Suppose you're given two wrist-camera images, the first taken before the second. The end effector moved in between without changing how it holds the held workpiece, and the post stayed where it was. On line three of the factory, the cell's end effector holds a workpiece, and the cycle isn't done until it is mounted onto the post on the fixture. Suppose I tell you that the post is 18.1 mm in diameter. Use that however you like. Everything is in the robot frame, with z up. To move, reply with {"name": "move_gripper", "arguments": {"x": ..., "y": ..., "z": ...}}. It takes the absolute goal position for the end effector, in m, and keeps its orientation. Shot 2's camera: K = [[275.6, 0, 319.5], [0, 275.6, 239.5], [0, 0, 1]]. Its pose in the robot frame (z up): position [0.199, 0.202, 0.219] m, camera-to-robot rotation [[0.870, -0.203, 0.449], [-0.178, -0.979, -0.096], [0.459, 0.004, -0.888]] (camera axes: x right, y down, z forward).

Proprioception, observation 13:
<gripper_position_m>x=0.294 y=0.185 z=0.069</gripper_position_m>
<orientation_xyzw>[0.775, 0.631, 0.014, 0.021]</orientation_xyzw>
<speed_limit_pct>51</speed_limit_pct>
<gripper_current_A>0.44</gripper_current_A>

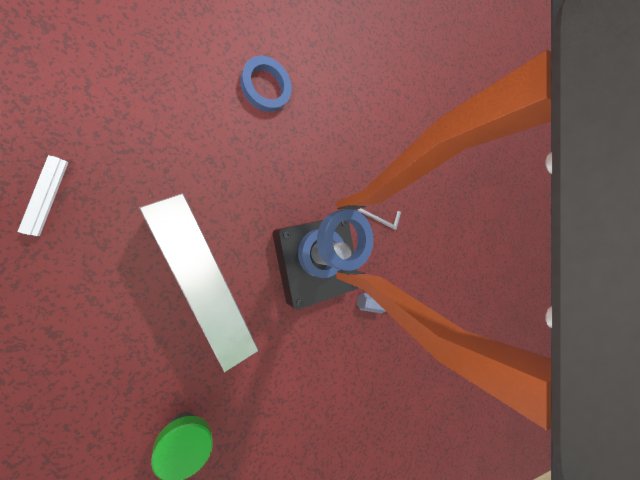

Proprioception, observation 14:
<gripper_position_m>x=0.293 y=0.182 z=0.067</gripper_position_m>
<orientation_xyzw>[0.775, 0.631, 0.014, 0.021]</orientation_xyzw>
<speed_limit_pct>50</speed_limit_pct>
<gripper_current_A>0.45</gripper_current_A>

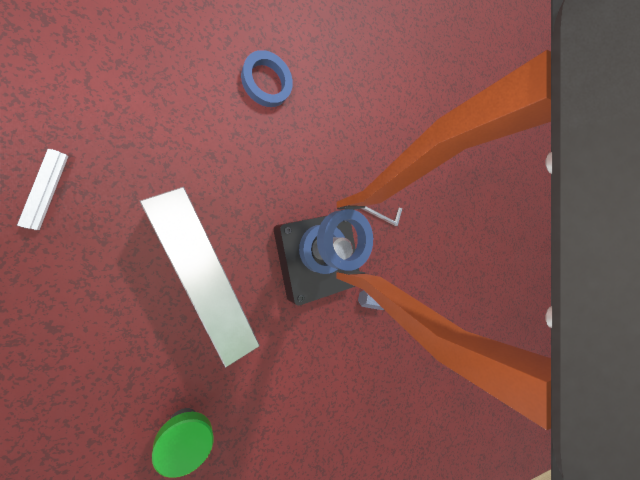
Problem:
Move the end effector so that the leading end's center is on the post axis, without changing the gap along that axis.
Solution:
{"name": "move_gripper", "arguments": {"x": 0.299, "y": 0.173, "z": 0.067}}

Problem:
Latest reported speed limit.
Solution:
50%
